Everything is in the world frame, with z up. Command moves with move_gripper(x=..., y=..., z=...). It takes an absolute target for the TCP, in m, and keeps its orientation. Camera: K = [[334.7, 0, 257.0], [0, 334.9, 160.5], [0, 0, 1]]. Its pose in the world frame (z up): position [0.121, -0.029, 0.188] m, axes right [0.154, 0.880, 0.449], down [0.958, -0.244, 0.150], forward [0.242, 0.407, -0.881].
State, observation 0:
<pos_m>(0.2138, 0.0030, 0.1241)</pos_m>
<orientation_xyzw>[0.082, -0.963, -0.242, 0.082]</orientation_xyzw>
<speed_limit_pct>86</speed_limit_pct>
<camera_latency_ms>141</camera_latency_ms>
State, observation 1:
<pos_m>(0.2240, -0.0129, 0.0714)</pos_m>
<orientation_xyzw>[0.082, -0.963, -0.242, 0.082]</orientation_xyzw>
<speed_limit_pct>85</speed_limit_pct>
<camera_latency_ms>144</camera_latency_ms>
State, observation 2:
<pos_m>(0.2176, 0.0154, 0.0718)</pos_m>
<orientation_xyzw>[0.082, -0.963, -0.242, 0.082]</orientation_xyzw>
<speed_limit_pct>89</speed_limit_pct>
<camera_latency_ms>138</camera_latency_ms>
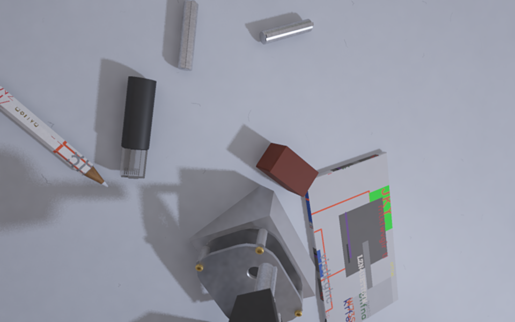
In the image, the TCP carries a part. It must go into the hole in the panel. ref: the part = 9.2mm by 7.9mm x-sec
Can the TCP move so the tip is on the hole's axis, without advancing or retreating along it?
move_gripper(x=0.2299, y=0.0096, z=0.0640)
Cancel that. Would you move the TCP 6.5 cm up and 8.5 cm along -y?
move_gripper(x=0.2176, y=-0.0696, z=0.1368)
